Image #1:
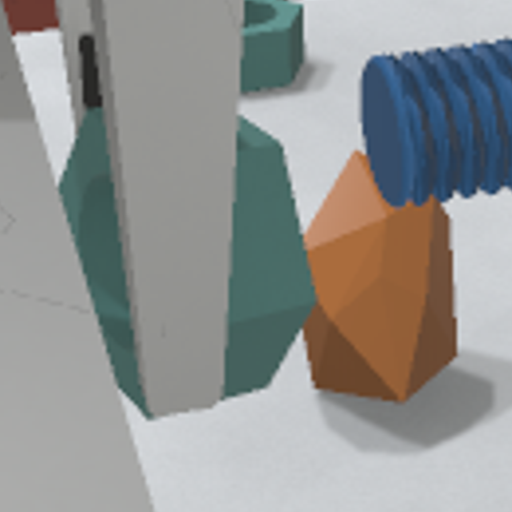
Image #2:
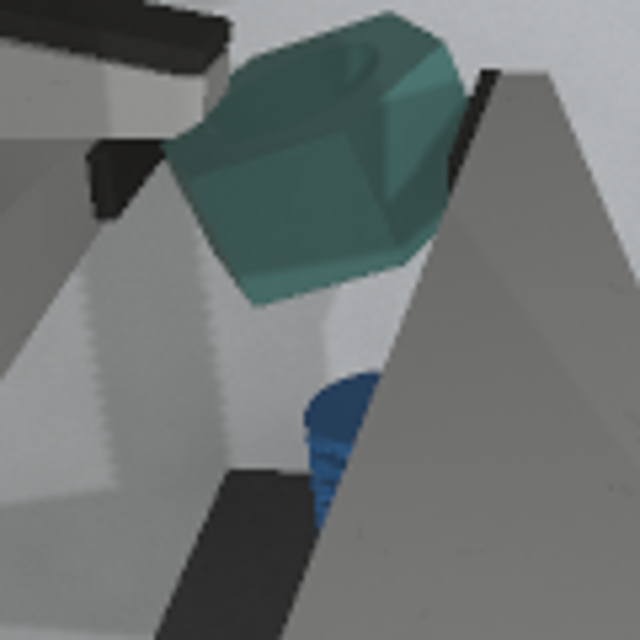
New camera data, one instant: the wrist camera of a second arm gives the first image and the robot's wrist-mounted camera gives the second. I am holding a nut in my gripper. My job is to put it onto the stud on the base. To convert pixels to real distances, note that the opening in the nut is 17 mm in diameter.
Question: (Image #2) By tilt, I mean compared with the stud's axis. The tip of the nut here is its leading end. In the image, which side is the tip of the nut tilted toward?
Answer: Right
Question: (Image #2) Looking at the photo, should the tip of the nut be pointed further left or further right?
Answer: It should be pointed further left.
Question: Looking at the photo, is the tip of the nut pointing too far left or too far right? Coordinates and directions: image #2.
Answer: It's pointing too far right.
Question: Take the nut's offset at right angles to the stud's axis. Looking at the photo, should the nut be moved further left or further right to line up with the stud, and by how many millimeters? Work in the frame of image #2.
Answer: Further right, 1.4 mm
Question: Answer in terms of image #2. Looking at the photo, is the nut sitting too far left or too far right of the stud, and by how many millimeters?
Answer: Too far left, 1.4 mm
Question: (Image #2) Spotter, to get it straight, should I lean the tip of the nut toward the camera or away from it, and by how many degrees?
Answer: Toward the camera, 2°
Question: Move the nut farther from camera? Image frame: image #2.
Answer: No
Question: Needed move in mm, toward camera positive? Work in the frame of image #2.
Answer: 8.0 mm
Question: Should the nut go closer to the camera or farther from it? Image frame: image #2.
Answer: Closer
